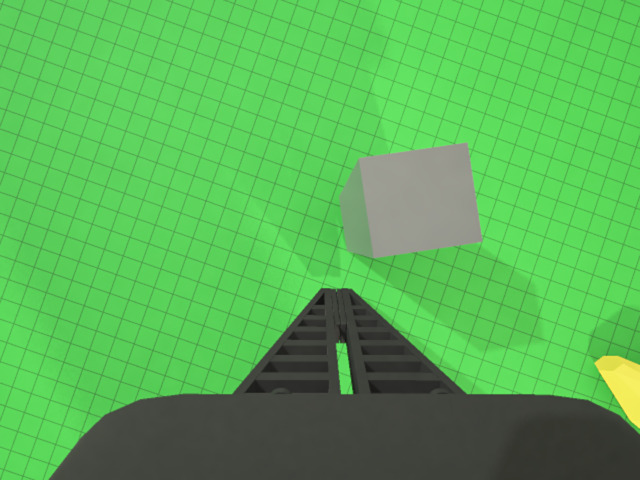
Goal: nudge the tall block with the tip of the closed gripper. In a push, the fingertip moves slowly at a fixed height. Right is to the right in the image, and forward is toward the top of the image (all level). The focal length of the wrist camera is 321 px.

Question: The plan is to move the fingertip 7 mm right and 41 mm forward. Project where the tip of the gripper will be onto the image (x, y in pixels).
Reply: (350, 211)

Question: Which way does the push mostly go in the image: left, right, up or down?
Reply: up

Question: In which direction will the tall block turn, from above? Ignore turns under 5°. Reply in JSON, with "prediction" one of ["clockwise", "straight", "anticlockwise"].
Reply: {"prediction": "clockwise"}
